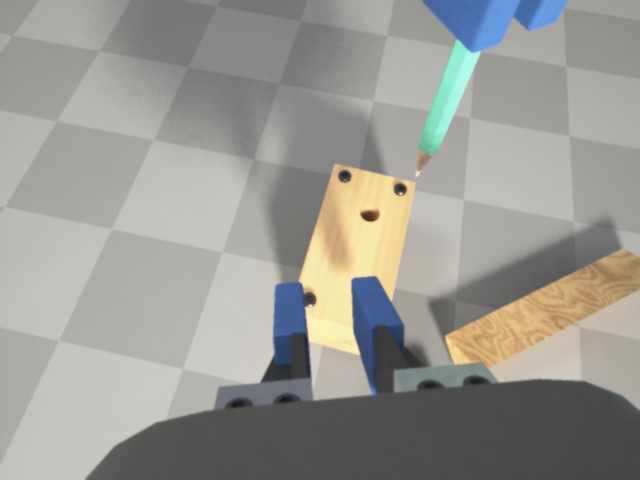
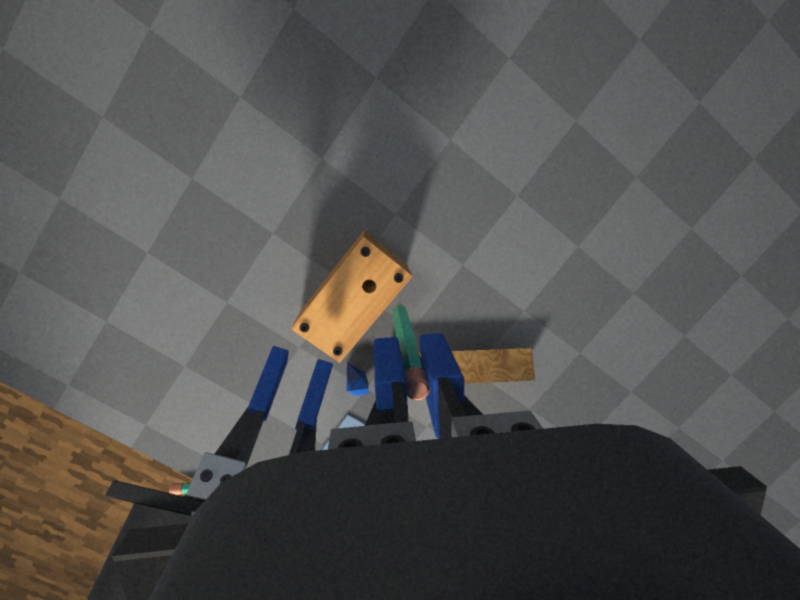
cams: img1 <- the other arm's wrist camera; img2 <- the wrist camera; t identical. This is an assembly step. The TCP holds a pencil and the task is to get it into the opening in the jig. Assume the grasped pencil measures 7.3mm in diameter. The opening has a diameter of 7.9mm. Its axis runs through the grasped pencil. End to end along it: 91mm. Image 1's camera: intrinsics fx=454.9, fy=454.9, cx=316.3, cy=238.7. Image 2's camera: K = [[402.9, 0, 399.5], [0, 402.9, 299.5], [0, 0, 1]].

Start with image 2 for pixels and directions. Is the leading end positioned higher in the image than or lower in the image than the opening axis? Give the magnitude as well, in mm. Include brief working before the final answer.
Leading end at (397, 301), opening at (369, 286)
Gap along the axis ≈ 21.4 mm
Pushed straight in, it lands at (394, 290)
Its miss has a component of 4.6 px down in the image
Scale that way ≈ 1.75 px/mm
Offset = 4.6 / 1.75 = 2.6 mm
Answer: lower, 2.6 mm
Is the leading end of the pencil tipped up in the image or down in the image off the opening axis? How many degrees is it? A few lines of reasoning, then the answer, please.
Leading end at (397, 301)
50 mm back along its center line: (405, 338)
If it were straight, that would be at (405, 338)
The difference has a component of 0.0 px up in the image
At about 2.42 px/mm, that's 0.0 / 2.42 = 0.0 mm
Its tail end leans asin(0.0 / 50) = 0° that way
Answer: 0 degrees
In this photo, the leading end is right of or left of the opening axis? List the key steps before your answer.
Leading end at (397, 301), opening at (369, 286)
Gap along the axis ≈ 21.4 mm
Pushed straight in, it lands at (394, 290)
Its miss has a component of 25.5 px right
Scale that way ≈ 1.81 px/mm
Offset = 25.5 / 1.81 = 14.1 mm
Answer: right
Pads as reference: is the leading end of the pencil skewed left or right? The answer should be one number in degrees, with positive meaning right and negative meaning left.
0
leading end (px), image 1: (416, 175)
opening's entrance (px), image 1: (369, 213)
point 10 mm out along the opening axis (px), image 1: (373, 200)
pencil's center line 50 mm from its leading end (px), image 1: (460, 64)
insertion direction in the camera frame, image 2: [-0.07, -0.28, 0.96]
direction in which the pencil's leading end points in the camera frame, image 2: [-0.07, -0.28, 0.96]
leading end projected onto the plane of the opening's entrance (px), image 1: (404, 206)
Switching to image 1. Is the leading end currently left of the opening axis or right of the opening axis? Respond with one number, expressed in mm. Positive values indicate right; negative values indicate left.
11.9
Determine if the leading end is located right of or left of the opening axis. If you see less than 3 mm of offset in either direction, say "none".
right
